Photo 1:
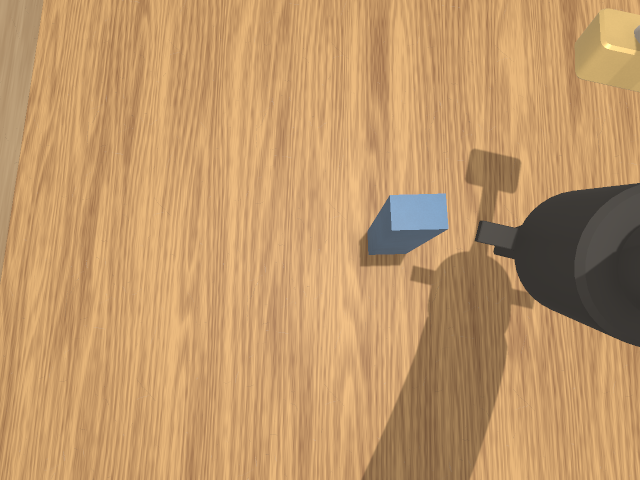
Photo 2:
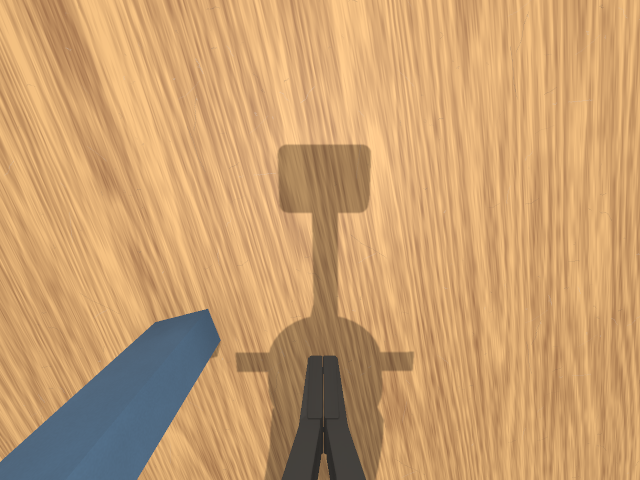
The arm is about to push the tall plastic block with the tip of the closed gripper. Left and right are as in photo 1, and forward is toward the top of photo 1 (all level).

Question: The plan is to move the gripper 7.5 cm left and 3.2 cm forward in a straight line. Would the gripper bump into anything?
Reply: Yes.
